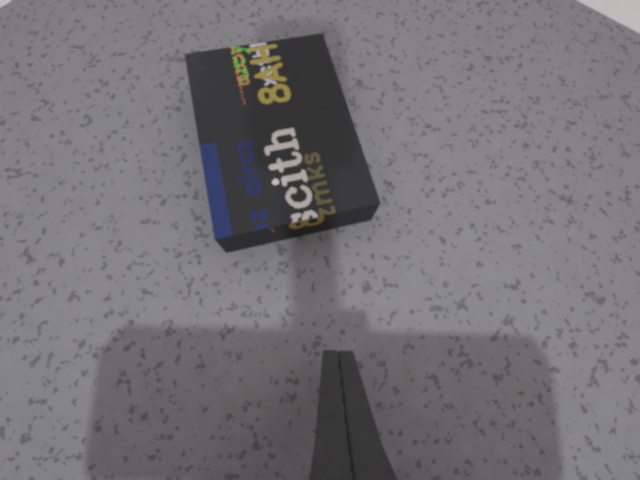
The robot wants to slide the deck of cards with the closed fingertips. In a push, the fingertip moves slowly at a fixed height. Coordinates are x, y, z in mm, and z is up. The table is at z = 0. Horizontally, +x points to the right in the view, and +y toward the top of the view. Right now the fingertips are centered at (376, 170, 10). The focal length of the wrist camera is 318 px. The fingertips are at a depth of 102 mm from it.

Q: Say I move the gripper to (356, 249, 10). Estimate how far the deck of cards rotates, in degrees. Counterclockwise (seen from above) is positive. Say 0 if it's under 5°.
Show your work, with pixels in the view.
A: The push goes from (336, 368) to (280, 154).
In the view, it goes mostly up.
The center of mass is at (277, 136).
The push's line passes through the center of mass.
Pushing up, through the center of mass, slides it with almost no turn.
Answer: 0

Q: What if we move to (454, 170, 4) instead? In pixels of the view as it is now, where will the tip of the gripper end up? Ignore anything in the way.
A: (556, 366)
